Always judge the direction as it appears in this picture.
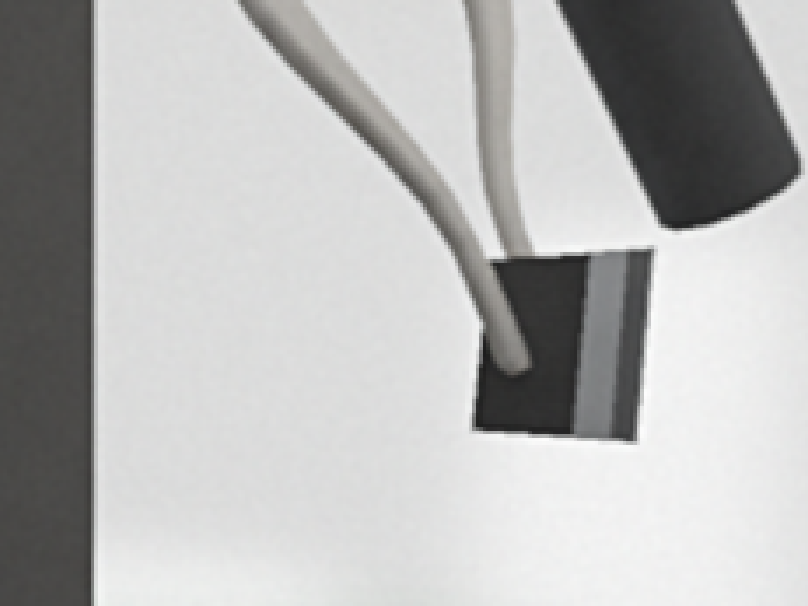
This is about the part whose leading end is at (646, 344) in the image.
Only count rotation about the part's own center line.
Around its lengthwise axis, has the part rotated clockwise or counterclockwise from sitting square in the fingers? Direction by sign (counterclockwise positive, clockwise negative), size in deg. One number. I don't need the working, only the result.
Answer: -20
